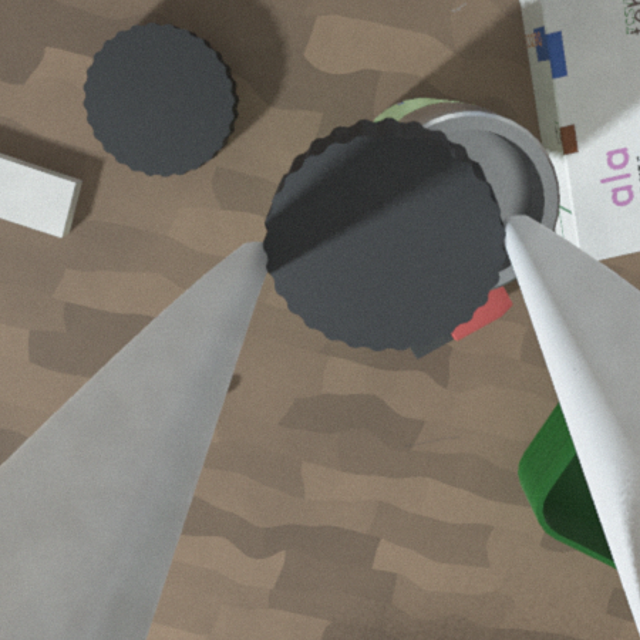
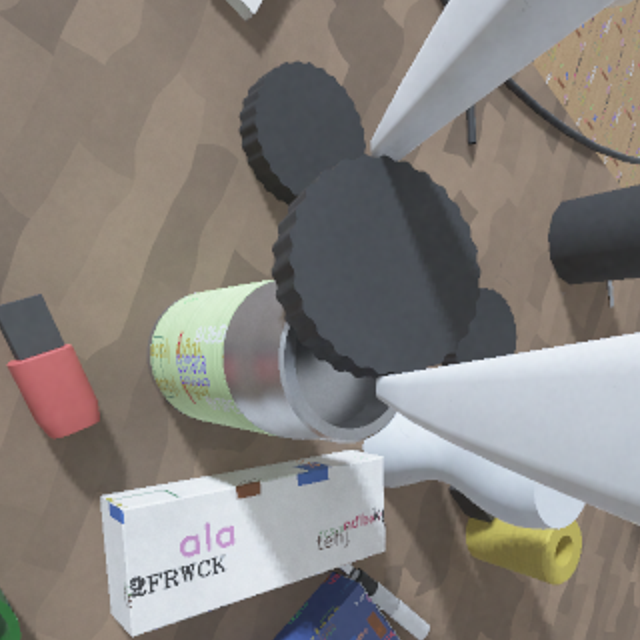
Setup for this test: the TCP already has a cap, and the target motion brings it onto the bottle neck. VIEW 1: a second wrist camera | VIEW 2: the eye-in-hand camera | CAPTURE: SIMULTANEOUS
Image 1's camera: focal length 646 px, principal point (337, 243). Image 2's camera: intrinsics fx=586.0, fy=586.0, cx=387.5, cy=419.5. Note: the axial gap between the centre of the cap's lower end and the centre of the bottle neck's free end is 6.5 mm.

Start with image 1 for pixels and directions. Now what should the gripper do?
Tilt the cap's back end 4.5° right and 12.6° up in the image, pivoting on its leading end. Move the cap 21 mm right and 4 mm up in the image. Then guide it straight on.

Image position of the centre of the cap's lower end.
(383, 228)

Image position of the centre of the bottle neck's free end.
(467, 207)

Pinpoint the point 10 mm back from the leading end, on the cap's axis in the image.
(382, 247)

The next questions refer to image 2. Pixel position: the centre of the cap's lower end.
(370, 277)

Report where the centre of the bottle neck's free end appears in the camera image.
(354, 360)

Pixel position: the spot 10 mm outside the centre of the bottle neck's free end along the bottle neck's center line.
(378, 360)

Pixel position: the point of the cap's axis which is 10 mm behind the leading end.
(389, 268)

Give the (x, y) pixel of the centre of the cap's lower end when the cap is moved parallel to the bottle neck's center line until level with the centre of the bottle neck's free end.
(354, 279)

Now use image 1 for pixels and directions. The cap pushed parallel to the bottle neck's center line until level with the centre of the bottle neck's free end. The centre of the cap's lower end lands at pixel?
(381, 222)

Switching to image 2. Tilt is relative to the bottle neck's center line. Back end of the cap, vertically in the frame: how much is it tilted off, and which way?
7.7°, up

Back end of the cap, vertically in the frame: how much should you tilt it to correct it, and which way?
7.7°, down
